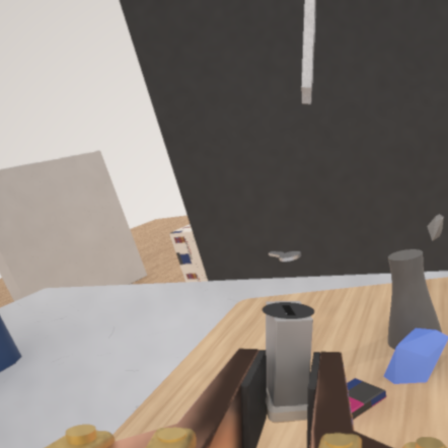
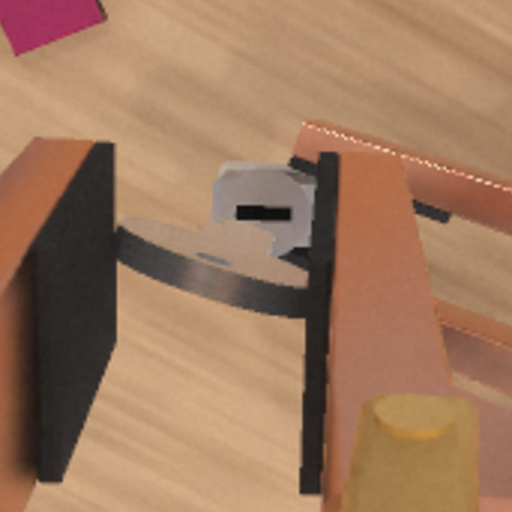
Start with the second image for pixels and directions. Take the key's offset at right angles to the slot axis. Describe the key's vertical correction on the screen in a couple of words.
Move it down

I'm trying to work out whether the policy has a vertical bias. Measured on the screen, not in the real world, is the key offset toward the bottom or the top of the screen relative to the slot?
Top

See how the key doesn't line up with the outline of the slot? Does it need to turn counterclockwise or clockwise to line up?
counterclockwise

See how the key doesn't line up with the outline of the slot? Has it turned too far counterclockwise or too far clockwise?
clockwise

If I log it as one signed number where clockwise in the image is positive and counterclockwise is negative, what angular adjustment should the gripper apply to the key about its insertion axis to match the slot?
-16°

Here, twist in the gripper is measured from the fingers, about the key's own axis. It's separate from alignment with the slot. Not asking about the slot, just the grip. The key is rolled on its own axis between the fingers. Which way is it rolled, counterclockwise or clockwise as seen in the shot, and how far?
Clockwise, 16°

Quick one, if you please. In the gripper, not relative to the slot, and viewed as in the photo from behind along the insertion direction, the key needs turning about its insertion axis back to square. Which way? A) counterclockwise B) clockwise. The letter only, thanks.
A

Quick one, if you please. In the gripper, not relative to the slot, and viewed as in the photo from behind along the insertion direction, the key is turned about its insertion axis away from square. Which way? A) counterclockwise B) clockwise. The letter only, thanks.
B
